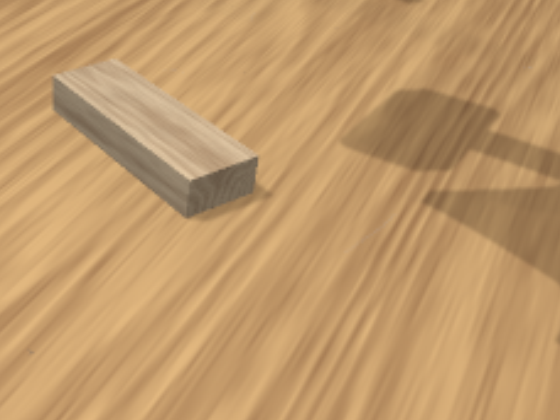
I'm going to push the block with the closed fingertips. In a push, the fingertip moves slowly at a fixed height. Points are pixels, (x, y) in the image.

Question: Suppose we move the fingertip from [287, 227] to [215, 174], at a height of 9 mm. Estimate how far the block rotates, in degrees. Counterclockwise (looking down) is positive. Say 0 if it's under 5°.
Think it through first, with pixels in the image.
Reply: In the image, it goes mostly left.
The center of mass is at [147, 130]. Projected to the push's height, it's at [147, 124].
The push's line passes through the center of mass.
Pushing left, through the center of mass, slides it with almost no turn.
Answer: 0
